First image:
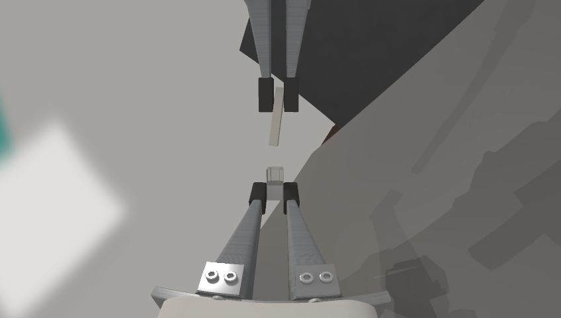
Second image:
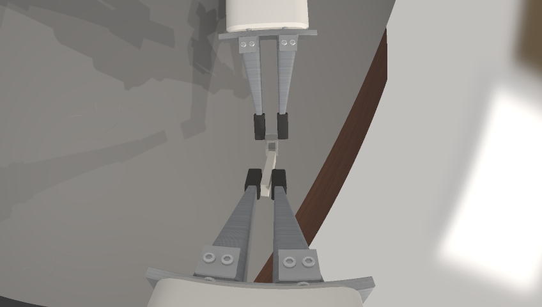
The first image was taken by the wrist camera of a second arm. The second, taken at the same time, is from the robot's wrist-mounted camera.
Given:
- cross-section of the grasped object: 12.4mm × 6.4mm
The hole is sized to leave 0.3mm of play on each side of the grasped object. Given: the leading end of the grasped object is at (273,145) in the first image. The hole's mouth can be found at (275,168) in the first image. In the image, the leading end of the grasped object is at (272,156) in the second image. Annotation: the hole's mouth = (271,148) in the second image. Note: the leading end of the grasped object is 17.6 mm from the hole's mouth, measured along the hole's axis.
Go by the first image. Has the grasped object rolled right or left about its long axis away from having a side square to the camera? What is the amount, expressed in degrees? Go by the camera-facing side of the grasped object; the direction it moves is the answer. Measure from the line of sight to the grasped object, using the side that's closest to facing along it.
Unclear from this view: probably between 19° left and 10° right. A closer look or another angle would help.
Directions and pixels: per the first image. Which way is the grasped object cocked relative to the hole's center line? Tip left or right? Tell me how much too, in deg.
left, 7°
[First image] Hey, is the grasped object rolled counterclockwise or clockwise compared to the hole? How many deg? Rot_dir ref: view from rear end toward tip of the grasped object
clockwise, 3°
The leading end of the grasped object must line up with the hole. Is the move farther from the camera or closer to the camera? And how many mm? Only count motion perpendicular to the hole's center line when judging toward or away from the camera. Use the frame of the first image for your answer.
farther, 3 mm
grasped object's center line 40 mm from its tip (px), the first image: (279,95)
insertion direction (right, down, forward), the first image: [0.00, 1.00, 0.07]
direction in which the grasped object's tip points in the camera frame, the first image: [-0.12, 0.99, 0.08]
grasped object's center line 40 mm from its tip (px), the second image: (265,186)
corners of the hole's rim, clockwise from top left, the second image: (267,142), (274,142), (275,153), (268,153)
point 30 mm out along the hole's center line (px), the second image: (271,167)
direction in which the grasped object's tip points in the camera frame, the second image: [0.14, -0.57, 0.81]
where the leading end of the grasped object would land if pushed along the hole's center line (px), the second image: (272,145)
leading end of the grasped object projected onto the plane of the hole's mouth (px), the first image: (273,168)
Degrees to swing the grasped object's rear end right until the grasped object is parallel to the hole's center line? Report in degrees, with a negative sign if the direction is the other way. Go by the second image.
+7
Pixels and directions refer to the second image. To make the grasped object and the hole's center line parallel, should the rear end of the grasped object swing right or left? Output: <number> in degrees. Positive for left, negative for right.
-7
